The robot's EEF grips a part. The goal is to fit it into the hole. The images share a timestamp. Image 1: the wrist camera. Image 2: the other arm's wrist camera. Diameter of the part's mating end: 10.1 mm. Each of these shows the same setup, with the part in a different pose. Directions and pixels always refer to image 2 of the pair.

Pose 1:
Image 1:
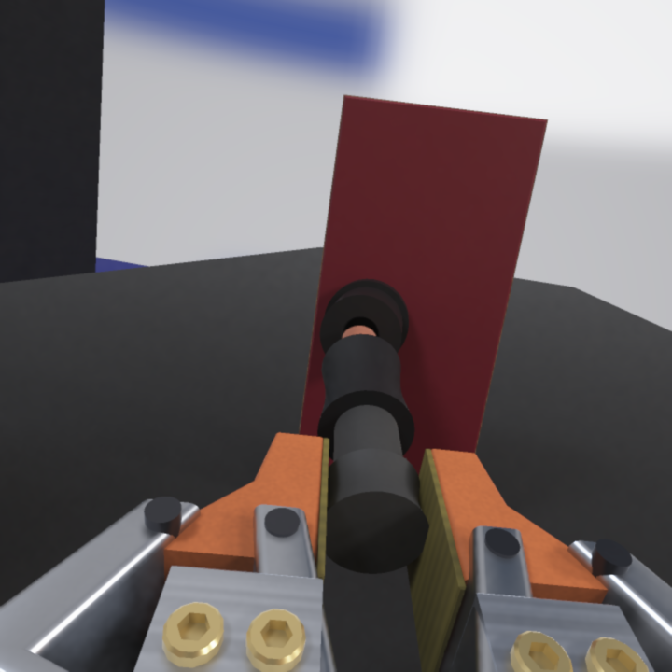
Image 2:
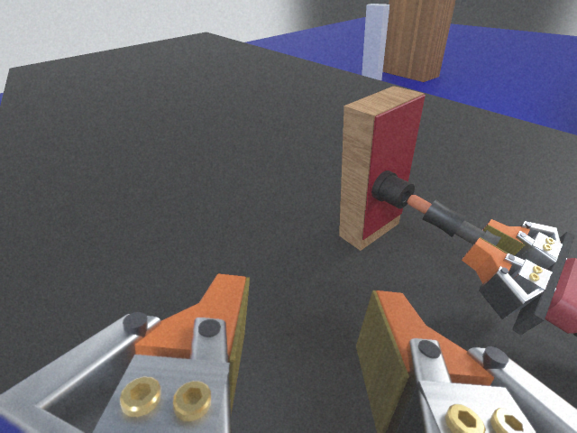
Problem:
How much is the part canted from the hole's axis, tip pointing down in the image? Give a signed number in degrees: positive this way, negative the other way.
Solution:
-3

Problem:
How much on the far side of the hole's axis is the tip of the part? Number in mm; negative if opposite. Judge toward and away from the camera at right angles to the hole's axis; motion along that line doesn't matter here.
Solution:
0

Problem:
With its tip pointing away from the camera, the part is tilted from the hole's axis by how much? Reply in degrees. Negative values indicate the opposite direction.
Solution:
-15

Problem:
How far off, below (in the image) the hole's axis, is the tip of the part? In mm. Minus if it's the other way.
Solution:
0
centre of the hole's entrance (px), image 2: (405, 196)

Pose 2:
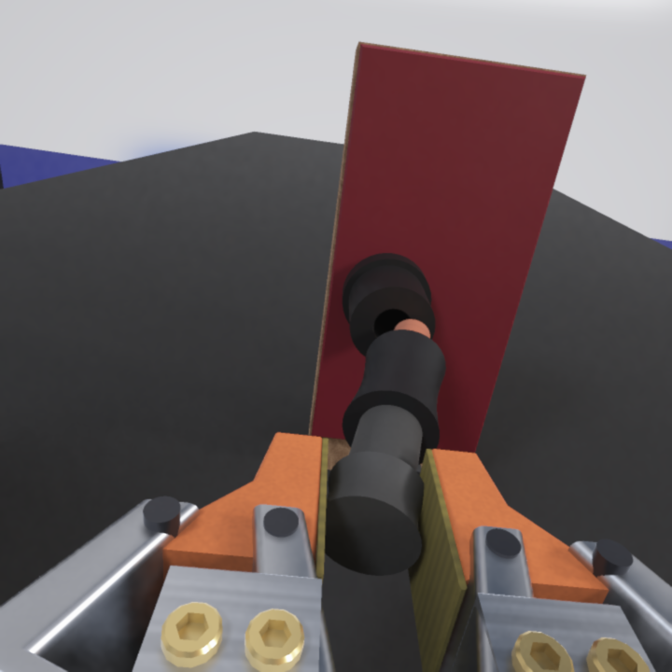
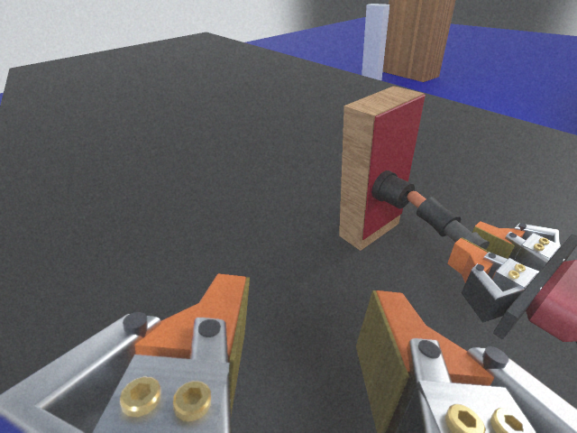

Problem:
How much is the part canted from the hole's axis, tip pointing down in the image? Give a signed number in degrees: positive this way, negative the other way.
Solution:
-11

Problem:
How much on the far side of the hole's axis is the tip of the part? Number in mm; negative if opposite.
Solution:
+5

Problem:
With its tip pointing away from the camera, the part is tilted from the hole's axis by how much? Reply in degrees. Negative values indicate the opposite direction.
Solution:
+7

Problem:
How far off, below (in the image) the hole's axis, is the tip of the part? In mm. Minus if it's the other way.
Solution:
-3
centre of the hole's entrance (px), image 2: (405, 196)

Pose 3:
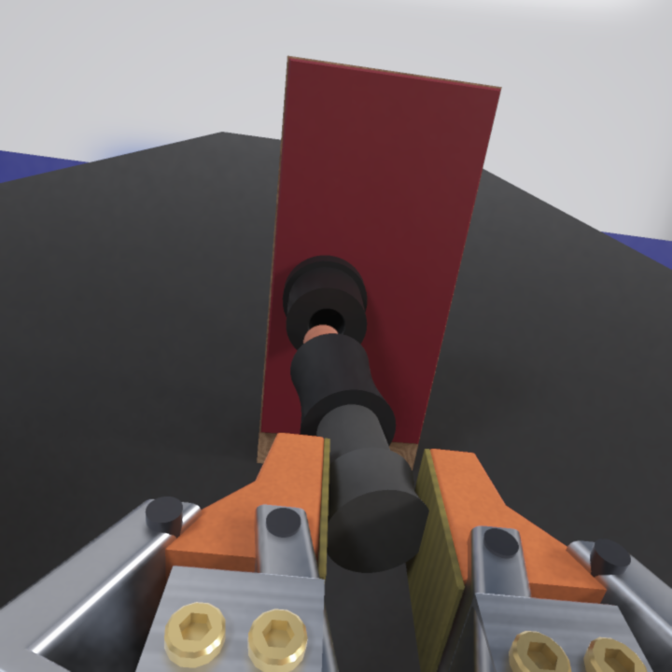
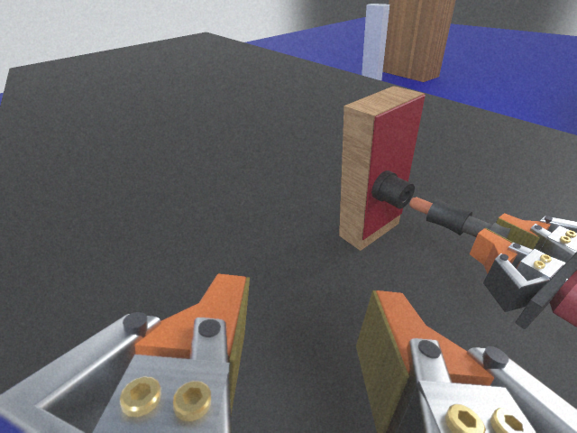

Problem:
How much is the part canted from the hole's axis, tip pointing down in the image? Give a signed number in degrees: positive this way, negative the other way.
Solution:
+4

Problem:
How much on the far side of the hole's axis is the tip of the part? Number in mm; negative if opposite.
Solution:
-1

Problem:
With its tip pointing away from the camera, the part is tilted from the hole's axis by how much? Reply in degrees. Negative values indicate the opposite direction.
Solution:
-5

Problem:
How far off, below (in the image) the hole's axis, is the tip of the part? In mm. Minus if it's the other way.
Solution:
+2
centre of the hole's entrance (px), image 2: (405, 196)

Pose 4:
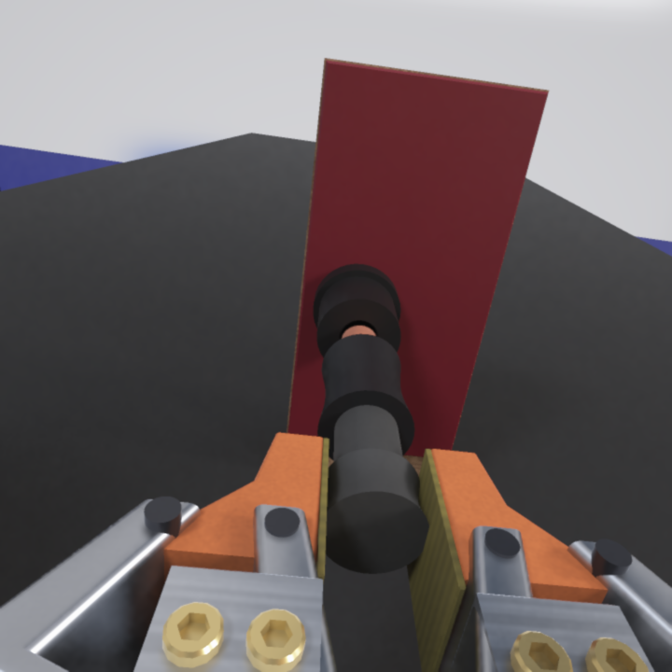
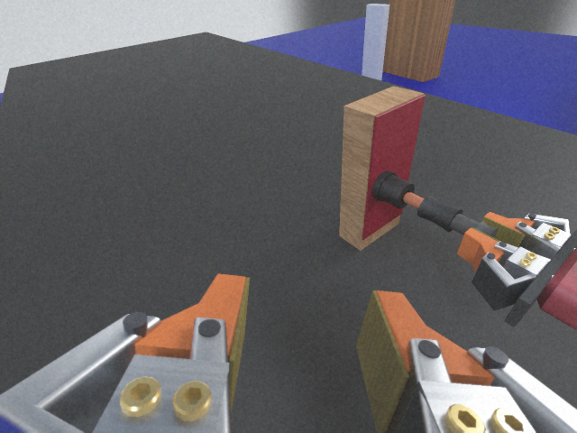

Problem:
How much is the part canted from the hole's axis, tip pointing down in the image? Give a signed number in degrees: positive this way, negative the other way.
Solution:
0

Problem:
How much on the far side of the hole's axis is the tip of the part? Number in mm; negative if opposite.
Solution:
0

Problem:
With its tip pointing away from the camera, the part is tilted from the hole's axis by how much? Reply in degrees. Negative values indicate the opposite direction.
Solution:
0

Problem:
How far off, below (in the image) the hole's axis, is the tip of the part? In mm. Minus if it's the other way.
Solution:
0
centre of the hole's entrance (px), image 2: (405, 196)

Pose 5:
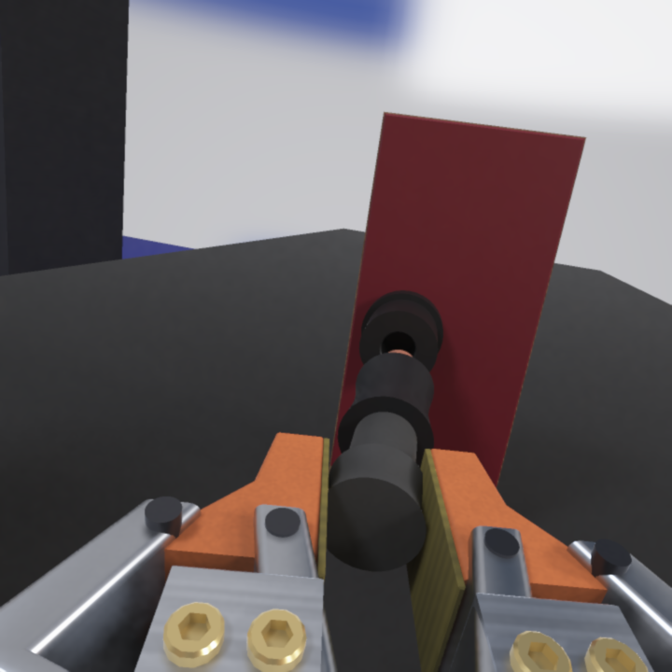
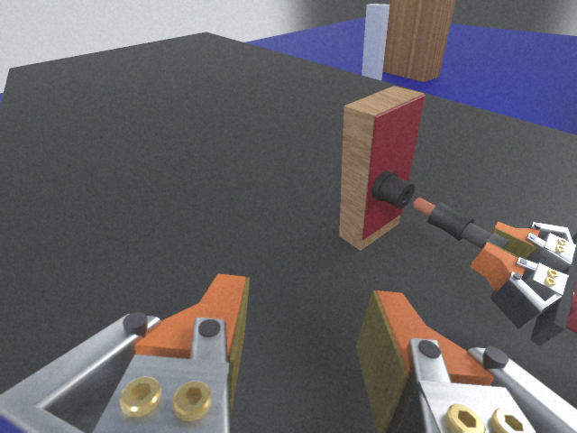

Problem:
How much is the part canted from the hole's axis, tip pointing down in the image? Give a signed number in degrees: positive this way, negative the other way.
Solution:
-2

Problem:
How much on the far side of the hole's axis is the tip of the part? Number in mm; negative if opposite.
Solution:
+2

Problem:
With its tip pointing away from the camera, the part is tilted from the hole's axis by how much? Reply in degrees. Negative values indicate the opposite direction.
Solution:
-3

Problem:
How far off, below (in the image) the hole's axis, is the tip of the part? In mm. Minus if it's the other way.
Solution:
0
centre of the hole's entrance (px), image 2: (405, 196)
